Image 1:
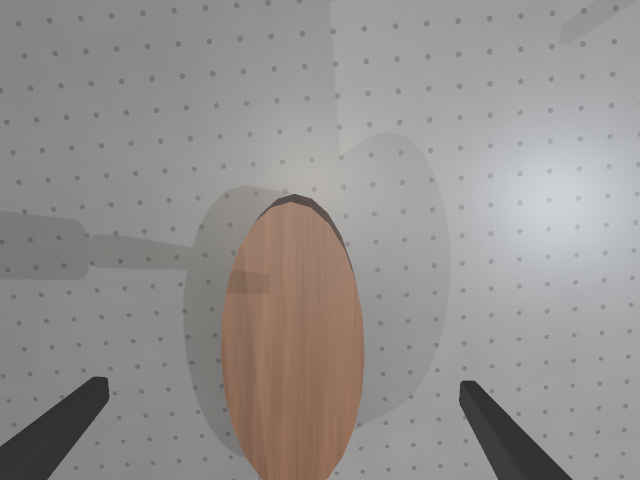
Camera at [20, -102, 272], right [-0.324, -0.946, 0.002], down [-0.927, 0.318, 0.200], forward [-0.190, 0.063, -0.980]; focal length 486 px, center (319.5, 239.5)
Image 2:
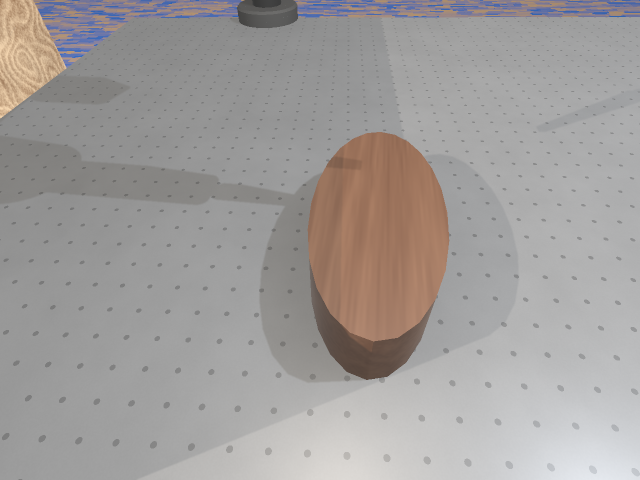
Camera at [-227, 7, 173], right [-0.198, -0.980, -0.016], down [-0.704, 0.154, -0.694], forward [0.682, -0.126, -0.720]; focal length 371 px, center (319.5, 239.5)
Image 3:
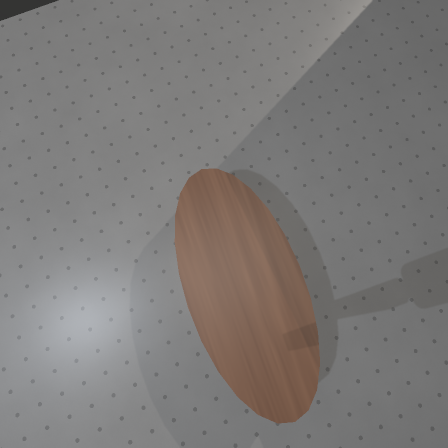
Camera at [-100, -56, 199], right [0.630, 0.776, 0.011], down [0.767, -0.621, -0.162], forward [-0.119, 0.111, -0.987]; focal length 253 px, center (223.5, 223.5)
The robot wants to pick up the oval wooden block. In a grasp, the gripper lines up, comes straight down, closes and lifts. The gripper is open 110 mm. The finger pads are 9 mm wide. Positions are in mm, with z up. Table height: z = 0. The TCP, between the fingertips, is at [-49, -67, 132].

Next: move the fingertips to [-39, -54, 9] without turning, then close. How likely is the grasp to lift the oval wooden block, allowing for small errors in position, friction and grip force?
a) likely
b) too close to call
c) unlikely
a

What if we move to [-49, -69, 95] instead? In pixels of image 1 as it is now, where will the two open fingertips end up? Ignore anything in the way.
[154, 338] and [437, 341]

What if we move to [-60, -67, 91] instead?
[162, 360] and [437, 363]

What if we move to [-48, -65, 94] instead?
[145, 338] and [427, 341]

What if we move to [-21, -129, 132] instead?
[266, 240] and [639, 244]

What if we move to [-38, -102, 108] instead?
[216, 295] and [528, 299]

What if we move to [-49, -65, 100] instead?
[141, 346] and [432, 350]

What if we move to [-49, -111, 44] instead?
[270, 269] and [497, 272]

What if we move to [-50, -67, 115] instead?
[130, 365] and [446, 369]
